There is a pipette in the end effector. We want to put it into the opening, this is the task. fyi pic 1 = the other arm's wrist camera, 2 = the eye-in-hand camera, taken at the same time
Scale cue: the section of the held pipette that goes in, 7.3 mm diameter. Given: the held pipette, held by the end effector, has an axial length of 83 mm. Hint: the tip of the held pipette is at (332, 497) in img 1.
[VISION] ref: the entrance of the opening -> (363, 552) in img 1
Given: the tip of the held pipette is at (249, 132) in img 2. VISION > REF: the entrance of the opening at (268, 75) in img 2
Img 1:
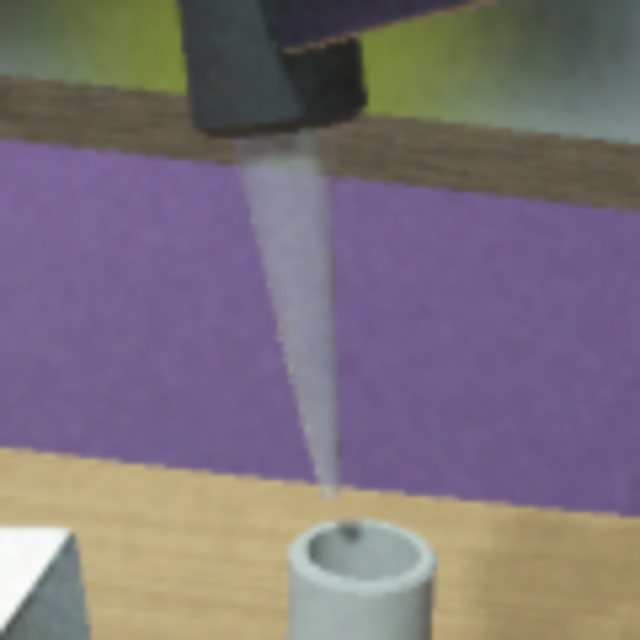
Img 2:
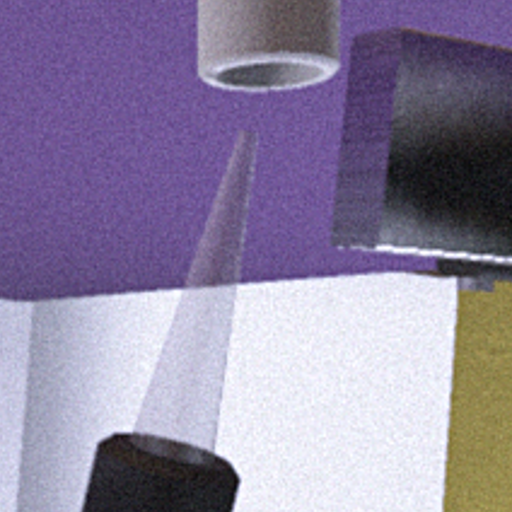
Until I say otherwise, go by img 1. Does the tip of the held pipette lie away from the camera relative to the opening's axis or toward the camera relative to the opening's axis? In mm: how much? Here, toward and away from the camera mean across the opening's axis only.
0.4 mm away
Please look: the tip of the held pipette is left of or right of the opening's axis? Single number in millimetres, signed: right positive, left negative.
-2.5
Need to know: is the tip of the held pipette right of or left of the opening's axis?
left
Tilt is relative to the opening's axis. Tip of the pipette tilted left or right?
Right
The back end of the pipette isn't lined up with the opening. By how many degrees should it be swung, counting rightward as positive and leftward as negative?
+11°
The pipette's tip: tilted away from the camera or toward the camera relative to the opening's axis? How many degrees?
10° toward
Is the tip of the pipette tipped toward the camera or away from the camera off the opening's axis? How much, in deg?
10° toward
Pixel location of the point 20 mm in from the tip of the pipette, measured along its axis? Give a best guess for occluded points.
(294, 228)
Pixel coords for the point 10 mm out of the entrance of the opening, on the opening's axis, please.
(370, 429)
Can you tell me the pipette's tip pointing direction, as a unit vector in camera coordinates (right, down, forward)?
[0.10, 0.98, 0.18]
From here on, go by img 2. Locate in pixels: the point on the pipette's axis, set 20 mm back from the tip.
(191, 368)
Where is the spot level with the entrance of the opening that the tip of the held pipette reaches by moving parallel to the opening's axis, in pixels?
(249, 82)
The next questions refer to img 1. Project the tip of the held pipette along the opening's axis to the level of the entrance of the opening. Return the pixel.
(329, 547)
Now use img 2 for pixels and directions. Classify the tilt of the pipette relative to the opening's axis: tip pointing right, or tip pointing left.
right
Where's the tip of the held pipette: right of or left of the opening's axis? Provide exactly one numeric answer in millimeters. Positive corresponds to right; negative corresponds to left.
-1.5
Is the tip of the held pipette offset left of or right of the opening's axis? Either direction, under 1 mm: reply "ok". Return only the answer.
left
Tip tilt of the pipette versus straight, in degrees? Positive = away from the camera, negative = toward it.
-6°
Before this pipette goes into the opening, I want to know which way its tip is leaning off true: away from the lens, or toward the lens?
Toward the lens
